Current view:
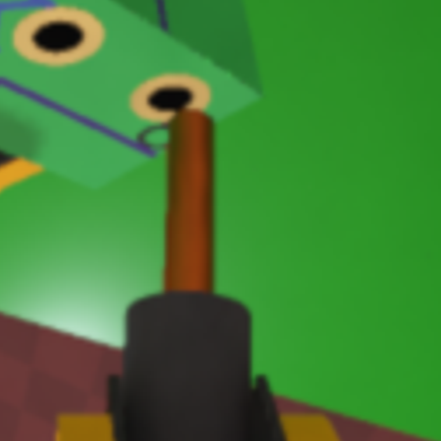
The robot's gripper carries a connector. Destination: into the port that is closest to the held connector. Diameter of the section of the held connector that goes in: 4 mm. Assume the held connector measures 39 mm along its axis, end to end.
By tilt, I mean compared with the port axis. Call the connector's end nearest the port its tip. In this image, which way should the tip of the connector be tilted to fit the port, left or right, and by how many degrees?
Left, 8 degrees
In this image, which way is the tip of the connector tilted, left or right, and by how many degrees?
Right, 8 degrees
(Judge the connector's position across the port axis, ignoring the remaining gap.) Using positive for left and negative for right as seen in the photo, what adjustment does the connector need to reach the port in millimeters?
+2 mm
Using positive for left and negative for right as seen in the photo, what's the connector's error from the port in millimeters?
-2 mm
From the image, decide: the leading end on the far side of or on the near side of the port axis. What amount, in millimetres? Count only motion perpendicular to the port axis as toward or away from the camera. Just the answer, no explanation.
2 mm to the near side
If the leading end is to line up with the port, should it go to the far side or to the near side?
Far side
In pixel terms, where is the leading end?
(191, 117)
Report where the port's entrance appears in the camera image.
(170, 98)
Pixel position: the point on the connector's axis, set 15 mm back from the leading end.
(189, 279)
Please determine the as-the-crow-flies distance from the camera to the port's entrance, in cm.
8.3 cm
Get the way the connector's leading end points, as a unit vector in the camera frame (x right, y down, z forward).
[0.07, -0.93, 0.36]
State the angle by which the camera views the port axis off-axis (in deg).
55
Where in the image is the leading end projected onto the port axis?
(175, 134)
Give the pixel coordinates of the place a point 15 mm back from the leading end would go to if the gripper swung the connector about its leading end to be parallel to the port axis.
(215, 278)
